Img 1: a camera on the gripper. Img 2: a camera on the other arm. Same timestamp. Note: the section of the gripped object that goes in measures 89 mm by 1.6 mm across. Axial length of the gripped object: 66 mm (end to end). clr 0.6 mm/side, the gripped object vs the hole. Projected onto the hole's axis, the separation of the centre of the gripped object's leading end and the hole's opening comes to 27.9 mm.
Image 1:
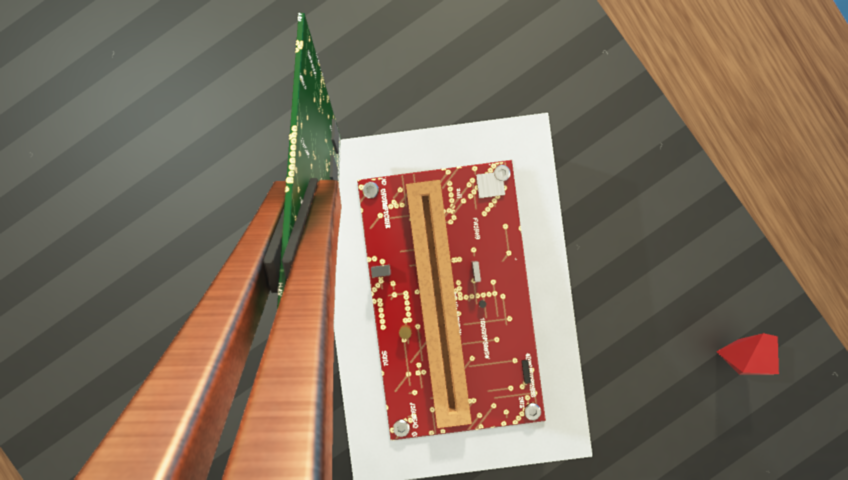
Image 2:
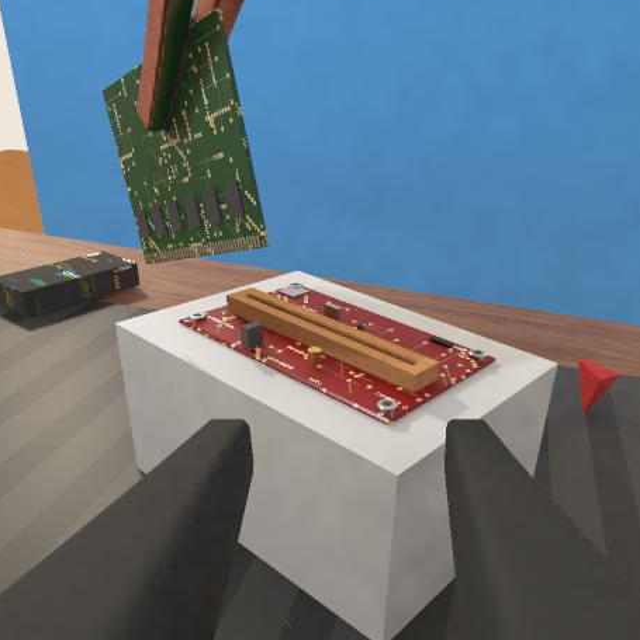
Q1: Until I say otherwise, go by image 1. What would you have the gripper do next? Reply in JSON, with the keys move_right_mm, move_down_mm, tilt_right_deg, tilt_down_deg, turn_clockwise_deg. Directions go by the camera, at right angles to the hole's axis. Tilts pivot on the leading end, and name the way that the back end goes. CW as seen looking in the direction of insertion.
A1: {"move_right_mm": 38.2, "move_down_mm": 23.4, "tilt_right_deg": 0, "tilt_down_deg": 19, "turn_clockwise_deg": -6}
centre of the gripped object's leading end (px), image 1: (334, 248)
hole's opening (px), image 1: (438, 303)
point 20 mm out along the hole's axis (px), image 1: (440, 310)
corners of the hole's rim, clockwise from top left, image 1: (421, 198), (428, 197), (455, 409), (449, 410)
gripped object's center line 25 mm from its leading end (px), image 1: (322, 224)
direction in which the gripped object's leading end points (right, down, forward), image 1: [0.01, 0.32, 0.95]
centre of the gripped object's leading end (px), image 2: (199, 256)
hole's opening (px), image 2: (323, 325)
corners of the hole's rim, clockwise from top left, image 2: (247, 296), (252, 294), (414, 360), (410, 363)
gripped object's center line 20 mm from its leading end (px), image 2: (185, 199)
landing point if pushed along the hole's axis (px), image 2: (205, 328)
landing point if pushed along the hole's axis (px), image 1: (346, 247)
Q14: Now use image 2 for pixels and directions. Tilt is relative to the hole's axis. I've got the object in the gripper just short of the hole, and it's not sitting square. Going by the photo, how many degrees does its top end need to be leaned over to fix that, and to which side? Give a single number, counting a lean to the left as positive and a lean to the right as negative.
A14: -10°
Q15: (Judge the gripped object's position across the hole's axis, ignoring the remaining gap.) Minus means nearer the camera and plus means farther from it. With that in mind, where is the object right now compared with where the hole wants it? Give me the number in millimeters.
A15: -1.2 mm
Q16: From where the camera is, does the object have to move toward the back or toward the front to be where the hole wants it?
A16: back
